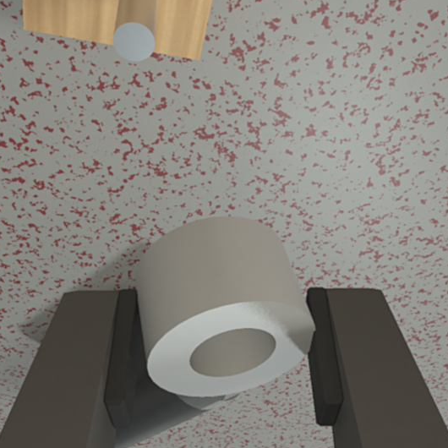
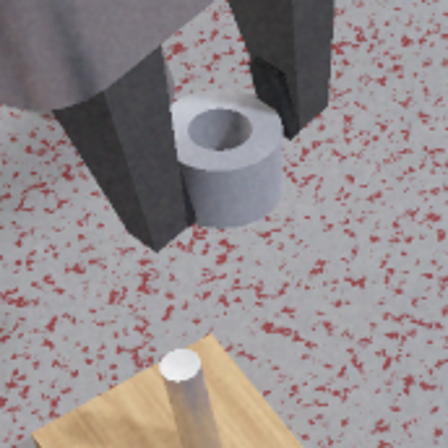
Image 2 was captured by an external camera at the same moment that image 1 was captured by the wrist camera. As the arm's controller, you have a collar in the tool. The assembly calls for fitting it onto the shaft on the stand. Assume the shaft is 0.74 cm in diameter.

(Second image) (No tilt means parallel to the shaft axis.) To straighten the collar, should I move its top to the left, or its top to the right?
Top to the left
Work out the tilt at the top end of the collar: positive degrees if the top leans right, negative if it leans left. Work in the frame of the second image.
+8°
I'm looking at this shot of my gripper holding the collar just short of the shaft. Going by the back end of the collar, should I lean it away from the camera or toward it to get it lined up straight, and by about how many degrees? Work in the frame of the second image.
Toward the camera, 5°
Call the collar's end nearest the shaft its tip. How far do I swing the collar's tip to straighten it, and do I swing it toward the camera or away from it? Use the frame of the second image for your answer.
5°, away from the camera
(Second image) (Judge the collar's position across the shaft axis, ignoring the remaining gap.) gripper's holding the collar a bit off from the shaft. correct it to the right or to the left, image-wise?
to the left
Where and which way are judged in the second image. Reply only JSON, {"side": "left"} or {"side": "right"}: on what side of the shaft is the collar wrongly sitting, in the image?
{"side": "right"}
